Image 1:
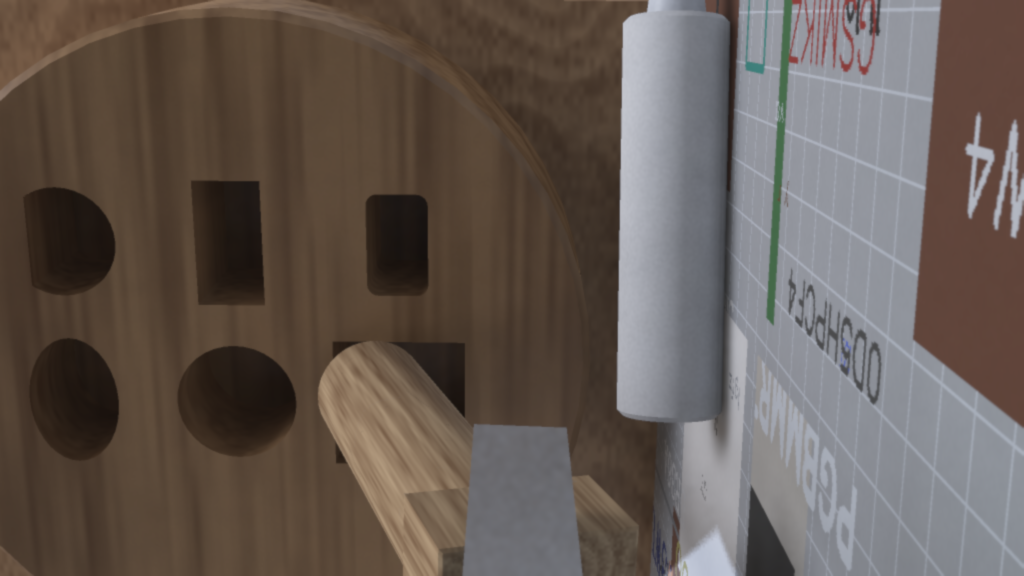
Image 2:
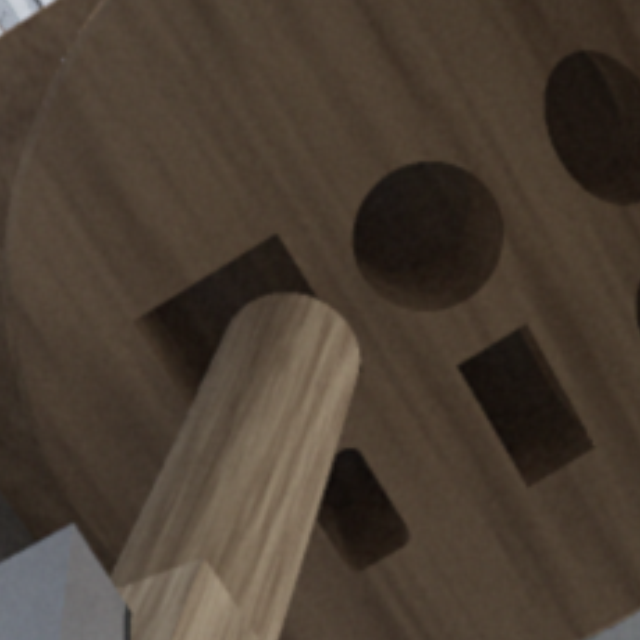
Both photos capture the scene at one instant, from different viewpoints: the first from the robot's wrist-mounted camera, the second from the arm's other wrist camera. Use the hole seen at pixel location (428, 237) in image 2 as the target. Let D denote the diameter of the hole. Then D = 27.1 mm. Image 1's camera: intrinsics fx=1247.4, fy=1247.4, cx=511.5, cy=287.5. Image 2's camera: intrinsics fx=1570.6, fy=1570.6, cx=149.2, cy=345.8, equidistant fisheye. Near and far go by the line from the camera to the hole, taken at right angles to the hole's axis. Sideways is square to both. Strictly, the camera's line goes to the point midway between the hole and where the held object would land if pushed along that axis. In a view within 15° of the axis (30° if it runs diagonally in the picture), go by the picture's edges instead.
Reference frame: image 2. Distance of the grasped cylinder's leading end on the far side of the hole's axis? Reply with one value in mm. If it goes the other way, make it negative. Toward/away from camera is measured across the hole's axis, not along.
7
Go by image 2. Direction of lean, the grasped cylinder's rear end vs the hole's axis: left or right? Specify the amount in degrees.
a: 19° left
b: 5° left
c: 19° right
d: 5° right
a
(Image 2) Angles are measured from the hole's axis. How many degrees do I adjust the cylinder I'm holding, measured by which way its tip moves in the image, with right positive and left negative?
-19°
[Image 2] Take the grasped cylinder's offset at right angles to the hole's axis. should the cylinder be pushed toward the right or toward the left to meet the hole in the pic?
toward the right
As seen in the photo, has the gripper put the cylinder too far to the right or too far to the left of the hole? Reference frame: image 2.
It has put it too far to the left.
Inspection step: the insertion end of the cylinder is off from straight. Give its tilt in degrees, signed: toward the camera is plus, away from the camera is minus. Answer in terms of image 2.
3°
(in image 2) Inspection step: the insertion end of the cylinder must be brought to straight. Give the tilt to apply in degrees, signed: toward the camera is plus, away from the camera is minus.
-3°
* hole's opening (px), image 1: (237, 402)
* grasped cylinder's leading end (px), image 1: (371, 392)
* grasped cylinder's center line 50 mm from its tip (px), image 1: (429, 477)
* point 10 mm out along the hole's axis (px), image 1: (227, 418)
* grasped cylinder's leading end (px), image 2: (291, 355)
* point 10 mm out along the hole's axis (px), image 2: (438, 250)
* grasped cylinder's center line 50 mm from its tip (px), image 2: (231, 512)
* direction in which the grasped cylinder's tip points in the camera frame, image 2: [0.25, -0.46, 0.85]
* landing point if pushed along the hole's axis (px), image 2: (289, 348)
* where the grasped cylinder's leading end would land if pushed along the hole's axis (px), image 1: (373, 386)
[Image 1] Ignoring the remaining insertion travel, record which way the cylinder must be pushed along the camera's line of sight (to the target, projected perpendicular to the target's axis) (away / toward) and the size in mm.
Away, 16 mm
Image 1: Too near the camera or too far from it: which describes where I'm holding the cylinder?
Too near the camera.
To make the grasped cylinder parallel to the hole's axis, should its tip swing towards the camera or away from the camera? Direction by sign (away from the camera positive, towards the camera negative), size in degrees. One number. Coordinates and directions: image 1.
-10
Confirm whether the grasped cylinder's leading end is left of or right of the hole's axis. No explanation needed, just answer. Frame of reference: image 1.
right
